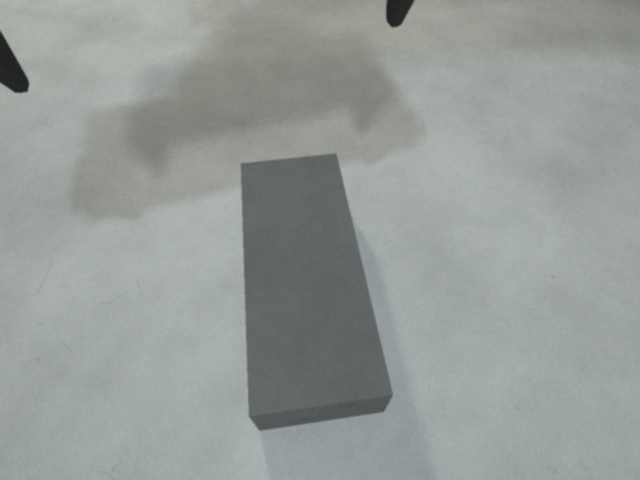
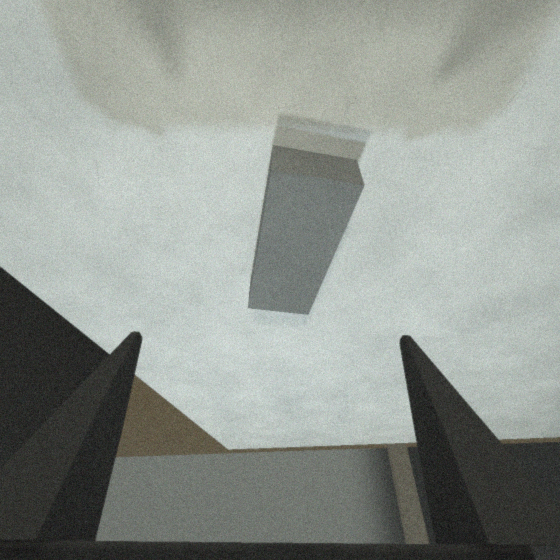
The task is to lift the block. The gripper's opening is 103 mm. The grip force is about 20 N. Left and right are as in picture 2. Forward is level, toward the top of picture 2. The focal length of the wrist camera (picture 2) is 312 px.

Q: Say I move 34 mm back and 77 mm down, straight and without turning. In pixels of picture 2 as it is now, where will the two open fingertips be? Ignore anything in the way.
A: (194, 257) and (355, 259)

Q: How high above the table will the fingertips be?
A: 19 mm

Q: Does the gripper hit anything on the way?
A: No

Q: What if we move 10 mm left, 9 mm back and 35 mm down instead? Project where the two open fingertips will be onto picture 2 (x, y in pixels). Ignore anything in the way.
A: (147, 281) and (357, 284)

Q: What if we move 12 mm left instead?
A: (110, 333) and (370, 337)

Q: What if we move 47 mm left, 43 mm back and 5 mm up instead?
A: (72, 389) and (282, 392)

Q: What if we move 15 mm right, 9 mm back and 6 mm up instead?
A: (180, 357) and (434, 361)

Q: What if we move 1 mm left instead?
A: (139, 333) and (399, 337)

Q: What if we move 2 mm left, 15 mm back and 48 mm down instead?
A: (172, 270) and (365, 273)

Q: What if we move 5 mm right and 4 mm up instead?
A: (150, 343) and (416, 347)

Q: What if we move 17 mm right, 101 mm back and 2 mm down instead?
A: (220, 413) and (379, 415)
